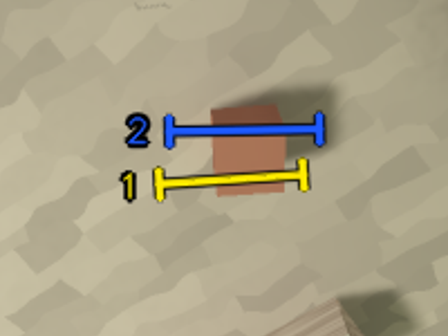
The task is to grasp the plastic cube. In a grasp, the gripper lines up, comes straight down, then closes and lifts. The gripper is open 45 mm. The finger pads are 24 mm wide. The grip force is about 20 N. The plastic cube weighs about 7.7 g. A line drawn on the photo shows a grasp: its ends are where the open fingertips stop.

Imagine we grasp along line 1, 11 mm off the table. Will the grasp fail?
No.
